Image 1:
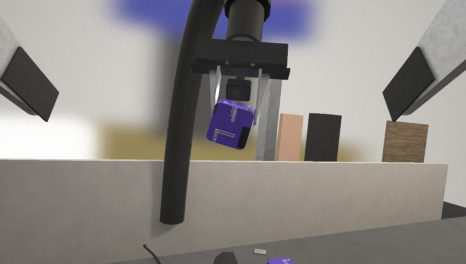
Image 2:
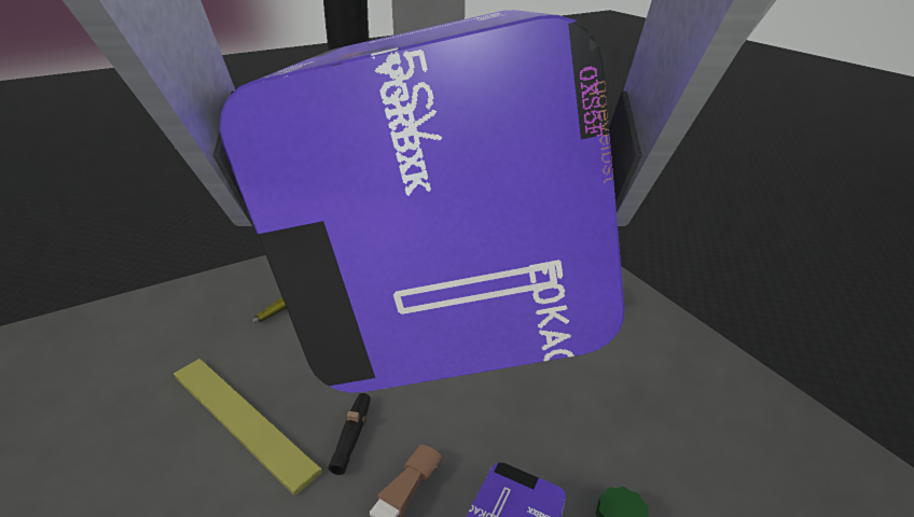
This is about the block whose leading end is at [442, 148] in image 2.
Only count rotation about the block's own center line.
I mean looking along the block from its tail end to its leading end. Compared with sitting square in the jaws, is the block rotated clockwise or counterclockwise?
counterclockwise
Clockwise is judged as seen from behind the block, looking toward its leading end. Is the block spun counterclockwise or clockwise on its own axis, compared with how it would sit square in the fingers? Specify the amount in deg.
counterclockwise, 12°
